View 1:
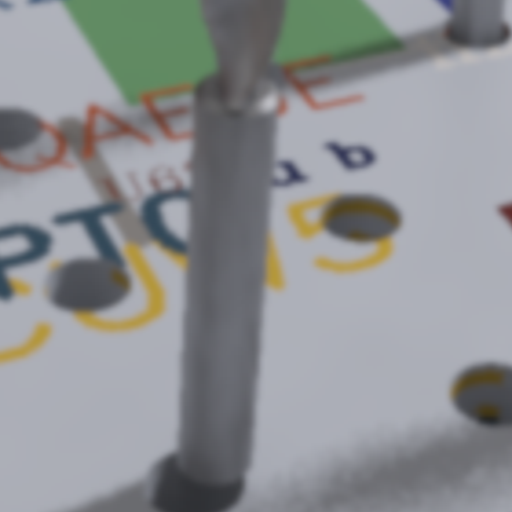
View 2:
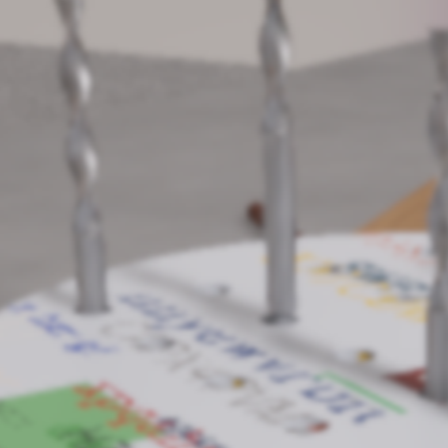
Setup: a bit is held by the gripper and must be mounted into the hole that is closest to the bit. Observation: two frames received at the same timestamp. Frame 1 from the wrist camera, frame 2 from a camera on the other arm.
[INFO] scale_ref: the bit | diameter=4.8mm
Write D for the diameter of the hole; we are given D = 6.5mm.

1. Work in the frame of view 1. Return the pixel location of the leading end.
(214, 463)
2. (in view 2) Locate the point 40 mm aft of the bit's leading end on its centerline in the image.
(274, 45)
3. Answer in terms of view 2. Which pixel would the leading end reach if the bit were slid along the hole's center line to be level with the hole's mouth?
(282, 321)
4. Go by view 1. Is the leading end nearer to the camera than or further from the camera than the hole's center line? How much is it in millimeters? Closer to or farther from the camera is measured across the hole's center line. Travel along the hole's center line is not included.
0 mm
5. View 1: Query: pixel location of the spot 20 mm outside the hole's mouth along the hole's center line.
(193, 230)
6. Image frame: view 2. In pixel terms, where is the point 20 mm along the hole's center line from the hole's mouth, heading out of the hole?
(275, 190)
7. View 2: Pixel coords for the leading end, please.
(282, 312)
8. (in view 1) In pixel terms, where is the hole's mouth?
(194, 483)
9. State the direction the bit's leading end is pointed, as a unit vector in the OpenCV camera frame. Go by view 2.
[0.01, 0.88, 0.48]
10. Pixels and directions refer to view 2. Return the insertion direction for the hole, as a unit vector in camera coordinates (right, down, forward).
[0.01, 0.90, 0.44]
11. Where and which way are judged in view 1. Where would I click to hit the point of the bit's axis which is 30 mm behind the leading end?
(238, 62)
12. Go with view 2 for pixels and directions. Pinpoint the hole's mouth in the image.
(279, 319)
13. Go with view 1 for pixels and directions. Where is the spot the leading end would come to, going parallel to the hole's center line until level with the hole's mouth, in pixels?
(214, 480)
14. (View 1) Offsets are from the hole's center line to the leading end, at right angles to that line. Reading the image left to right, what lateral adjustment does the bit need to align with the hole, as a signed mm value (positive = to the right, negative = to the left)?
-1 mm
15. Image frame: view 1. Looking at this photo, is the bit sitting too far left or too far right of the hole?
It's sitting too far right.
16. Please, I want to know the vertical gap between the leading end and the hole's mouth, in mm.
1 mm
